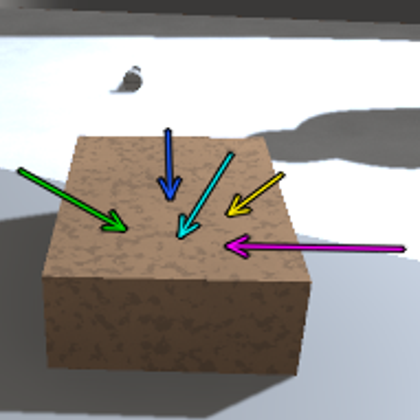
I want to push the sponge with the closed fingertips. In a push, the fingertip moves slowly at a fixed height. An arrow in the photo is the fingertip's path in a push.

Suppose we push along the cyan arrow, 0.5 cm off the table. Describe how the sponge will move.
It slides along with almost no turn.
